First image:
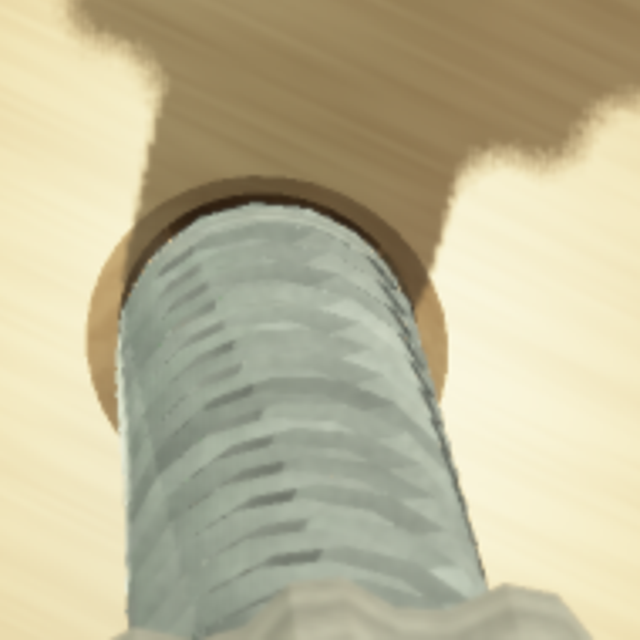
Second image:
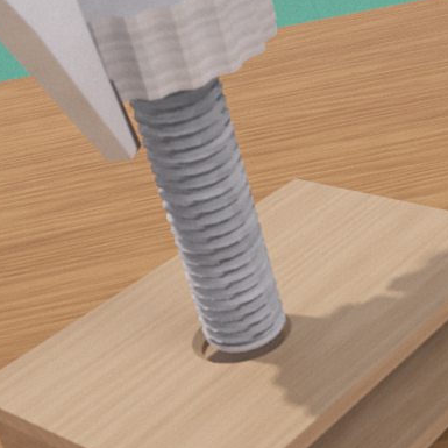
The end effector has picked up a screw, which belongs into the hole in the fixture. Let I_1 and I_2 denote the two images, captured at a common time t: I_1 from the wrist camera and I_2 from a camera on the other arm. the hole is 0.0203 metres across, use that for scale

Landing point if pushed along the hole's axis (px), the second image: [247, 334]
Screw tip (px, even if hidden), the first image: [265, 339]
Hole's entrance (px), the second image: [241, 334]
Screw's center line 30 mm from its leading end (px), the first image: [302, 569]
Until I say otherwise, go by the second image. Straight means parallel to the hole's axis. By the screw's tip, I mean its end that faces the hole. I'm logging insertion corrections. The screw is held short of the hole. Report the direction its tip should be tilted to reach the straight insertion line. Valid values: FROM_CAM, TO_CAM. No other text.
TO_CAM
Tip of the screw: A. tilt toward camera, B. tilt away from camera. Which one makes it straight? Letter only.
A
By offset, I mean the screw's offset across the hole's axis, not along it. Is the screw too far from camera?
No
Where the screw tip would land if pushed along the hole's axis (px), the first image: [266, 326]
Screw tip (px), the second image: [245, 327]
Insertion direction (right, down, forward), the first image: [0.13, -0.19, 0.97]
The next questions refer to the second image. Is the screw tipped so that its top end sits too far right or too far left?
left
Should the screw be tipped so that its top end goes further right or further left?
right
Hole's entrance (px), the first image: [265, 346]
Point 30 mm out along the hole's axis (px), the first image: [249, 572]
